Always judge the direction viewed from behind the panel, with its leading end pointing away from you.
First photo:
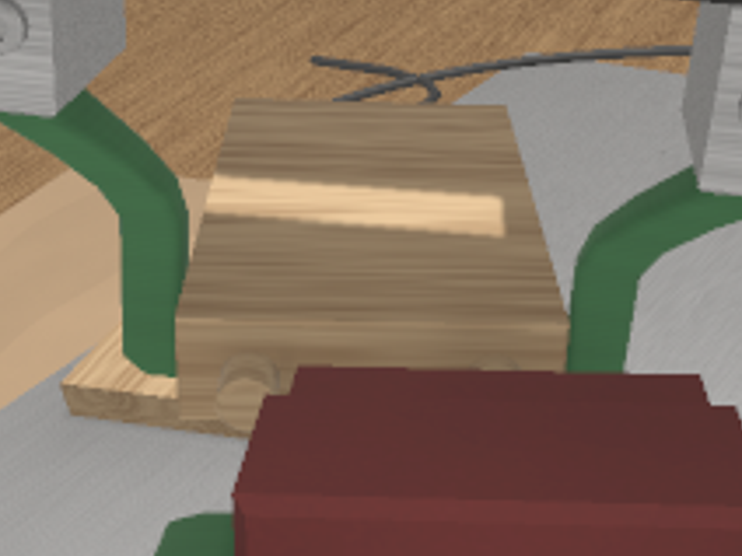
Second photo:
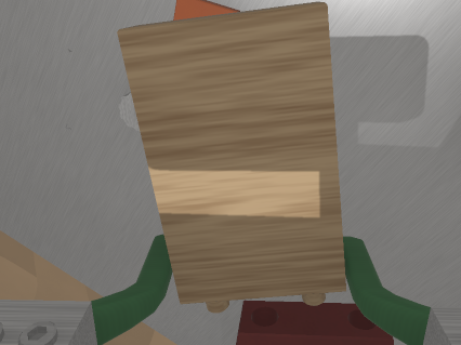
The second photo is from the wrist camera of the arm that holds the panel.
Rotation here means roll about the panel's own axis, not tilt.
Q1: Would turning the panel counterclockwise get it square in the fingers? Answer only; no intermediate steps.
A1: yes

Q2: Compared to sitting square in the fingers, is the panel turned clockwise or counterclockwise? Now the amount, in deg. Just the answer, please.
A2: clockwise, 2.0°
